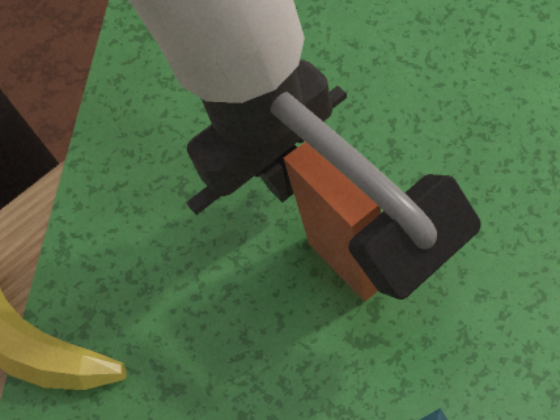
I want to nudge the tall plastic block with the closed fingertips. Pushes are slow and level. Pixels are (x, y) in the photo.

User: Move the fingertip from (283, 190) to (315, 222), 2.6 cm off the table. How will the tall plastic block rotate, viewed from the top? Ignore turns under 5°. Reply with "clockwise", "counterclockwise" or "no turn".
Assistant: no turn
